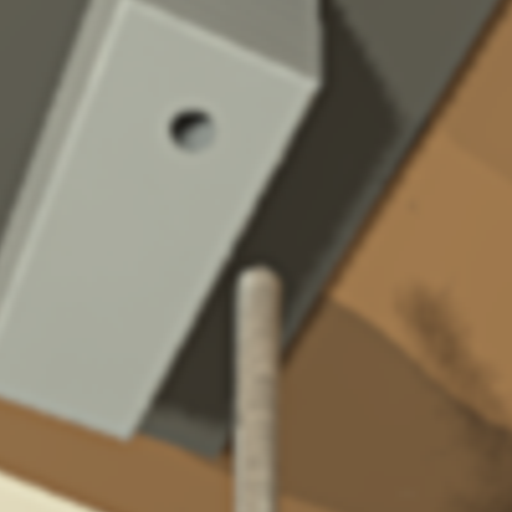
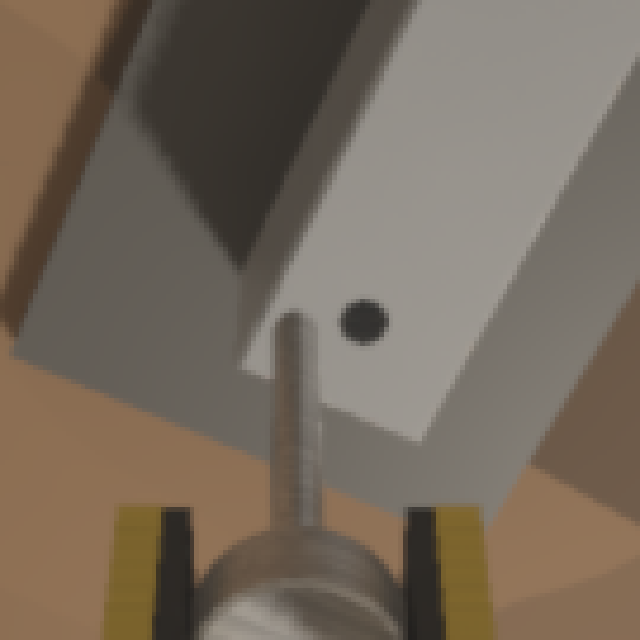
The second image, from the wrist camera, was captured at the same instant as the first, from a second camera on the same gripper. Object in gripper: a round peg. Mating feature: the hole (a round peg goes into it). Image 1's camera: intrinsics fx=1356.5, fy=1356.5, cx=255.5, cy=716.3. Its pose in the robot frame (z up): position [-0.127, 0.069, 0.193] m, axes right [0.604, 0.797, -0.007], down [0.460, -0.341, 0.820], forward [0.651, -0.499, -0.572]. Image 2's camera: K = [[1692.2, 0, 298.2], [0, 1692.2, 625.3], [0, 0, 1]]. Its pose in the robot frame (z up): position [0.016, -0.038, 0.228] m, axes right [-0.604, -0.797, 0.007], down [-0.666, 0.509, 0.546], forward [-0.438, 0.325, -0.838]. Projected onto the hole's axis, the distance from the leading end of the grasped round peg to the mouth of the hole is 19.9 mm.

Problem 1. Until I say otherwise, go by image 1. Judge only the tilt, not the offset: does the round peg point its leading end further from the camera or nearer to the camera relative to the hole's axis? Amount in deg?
3 degrees nearer
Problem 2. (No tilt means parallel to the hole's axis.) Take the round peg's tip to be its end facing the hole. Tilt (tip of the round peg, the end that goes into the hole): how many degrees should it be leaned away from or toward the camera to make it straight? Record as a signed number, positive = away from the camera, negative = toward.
3°
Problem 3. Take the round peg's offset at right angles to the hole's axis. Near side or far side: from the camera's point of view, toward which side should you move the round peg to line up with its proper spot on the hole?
Near side
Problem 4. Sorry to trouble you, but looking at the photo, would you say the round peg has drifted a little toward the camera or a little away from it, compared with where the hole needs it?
away
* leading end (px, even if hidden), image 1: [259, 282]
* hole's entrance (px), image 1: [192, 130]
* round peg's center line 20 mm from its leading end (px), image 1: [258, 401]
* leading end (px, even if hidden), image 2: [295, 330]
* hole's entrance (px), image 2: [363, 322]
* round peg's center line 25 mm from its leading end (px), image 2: [296, 421]
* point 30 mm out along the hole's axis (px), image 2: [375, 434]
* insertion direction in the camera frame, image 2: [-0.01, -0.55, 0.84]
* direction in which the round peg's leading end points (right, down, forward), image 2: [-0.01, -0.50, 0.86]
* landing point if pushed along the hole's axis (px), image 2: [294, 263]
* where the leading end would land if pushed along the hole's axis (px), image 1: [259, 184]
